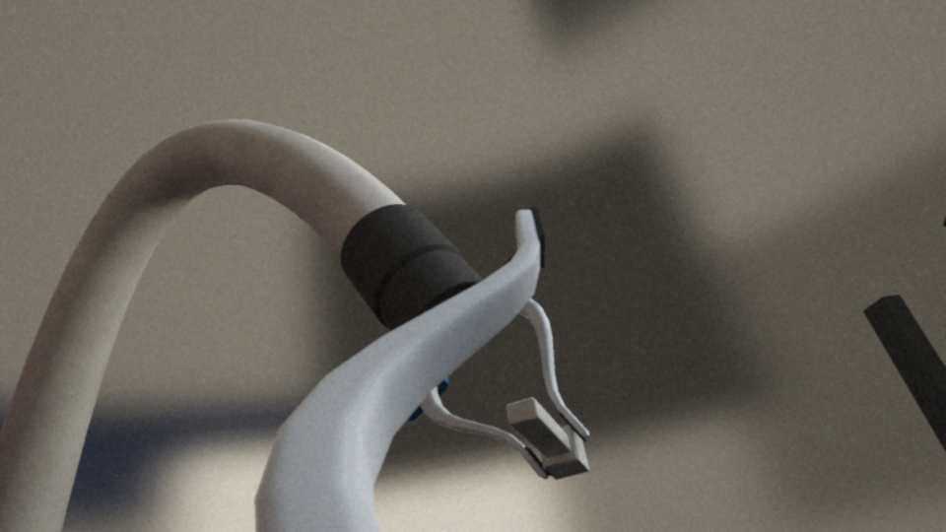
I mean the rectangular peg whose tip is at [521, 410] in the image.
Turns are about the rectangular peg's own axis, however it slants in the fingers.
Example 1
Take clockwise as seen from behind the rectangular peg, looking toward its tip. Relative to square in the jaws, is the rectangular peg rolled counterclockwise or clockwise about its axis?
Counterclockwise
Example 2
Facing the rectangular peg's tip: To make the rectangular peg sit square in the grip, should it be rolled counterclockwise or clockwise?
Counterclockwise
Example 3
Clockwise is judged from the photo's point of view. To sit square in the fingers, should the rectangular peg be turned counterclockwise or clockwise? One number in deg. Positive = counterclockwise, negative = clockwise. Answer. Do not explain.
27.8
